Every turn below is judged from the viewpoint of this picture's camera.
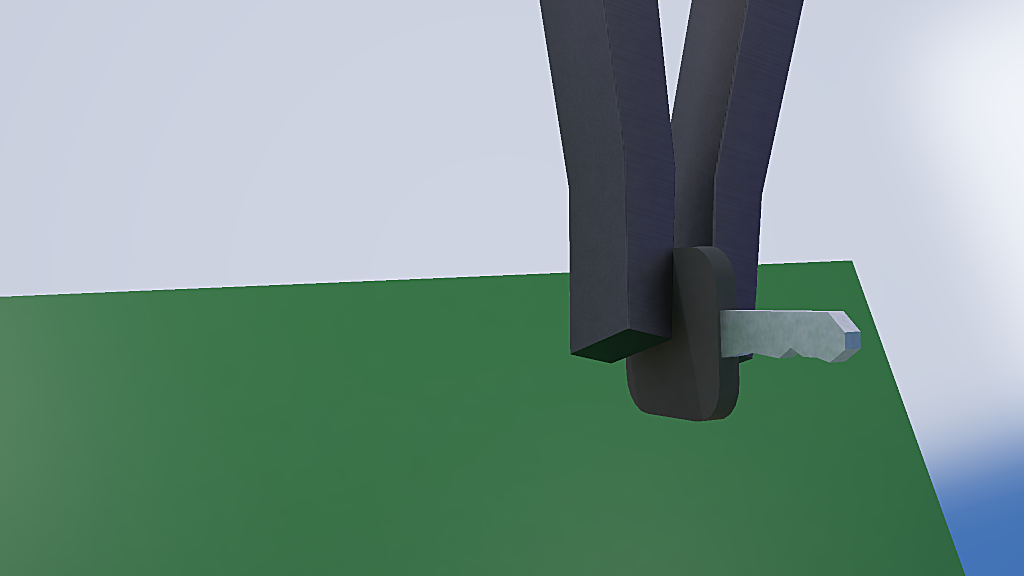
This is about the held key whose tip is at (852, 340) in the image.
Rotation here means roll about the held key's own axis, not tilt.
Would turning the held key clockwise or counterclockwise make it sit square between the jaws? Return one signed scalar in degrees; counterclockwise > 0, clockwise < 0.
-15
